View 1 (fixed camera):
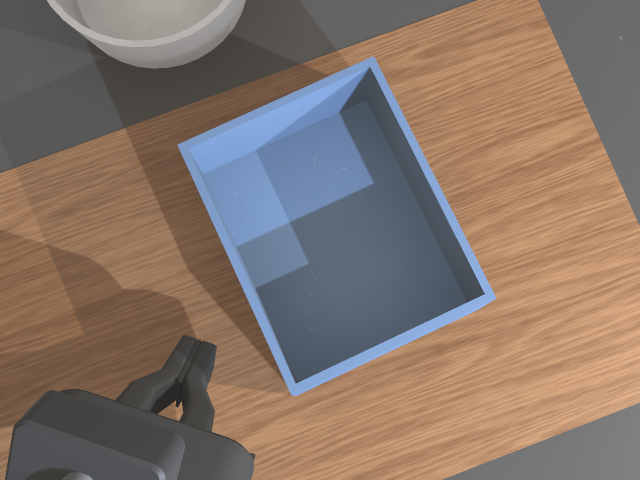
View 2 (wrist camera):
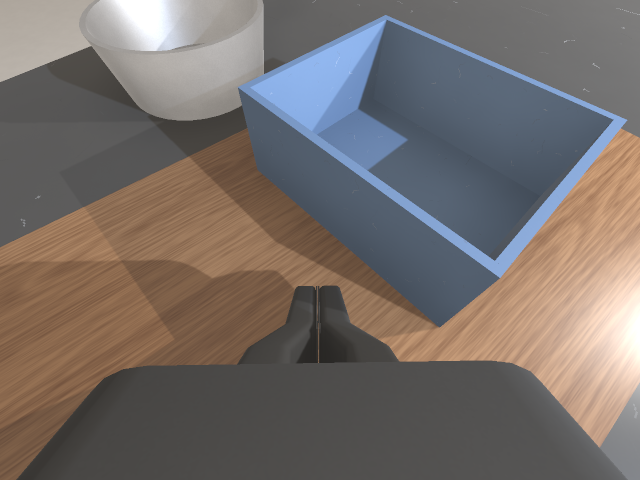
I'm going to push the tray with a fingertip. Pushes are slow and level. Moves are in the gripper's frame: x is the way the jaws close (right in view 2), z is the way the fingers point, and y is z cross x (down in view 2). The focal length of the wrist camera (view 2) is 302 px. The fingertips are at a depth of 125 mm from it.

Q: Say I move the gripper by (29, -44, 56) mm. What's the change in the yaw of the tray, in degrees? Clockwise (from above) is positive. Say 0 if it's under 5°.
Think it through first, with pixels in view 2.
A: The push goes from (317, 308) to (369, 179).
In view 2, it goes mostly up.
The center of mass is at (405, 159). Projected to the push's height, it's at (402, 169).
The push's line passes left of the center of mass.
Pushing up, left of the center of mass, turns it clockwise.
Answer: 7
